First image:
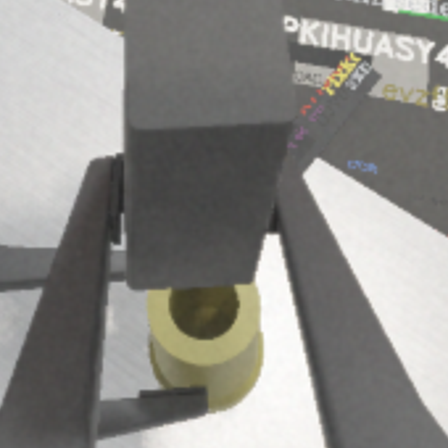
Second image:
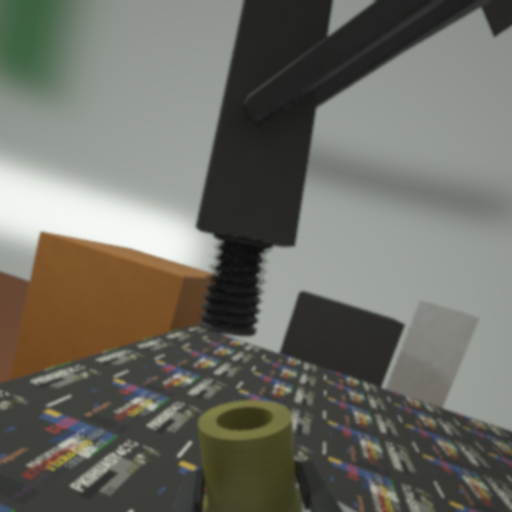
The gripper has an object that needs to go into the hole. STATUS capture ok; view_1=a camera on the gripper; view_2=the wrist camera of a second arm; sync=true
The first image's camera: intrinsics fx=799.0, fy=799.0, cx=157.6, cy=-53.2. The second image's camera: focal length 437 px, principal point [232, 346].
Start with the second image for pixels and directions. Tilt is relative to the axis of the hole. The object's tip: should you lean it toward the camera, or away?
away

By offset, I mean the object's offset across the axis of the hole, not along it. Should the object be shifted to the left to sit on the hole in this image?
No

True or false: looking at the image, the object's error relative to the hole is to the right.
False

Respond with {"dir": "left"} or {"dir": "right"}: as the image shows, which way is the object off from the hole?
{"dir": "left"}

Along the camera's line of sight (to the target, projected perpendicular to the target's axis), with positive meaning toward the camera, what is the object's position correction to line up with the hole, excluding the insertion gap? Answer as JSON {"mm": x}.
{"mm": -3}

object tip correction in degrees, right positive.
16

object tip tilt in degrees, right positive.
-16

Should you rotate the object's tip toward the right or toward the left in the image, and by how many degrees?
Toward the right, 16°
